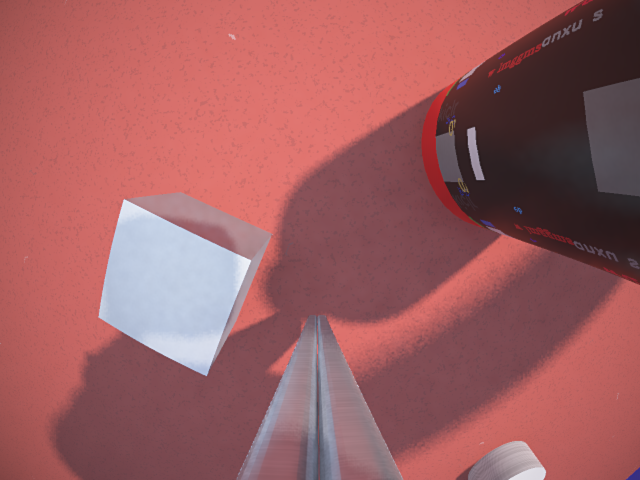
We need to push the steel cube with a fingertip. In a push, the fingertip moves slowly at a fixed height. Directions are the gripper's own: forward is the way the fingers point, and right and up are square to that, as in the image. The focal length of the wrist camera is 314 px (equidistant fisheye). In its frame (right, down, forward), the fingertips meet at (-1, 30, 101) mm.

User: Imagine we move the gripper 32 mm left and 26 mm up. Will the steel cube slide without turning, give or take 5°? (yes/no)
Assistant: no
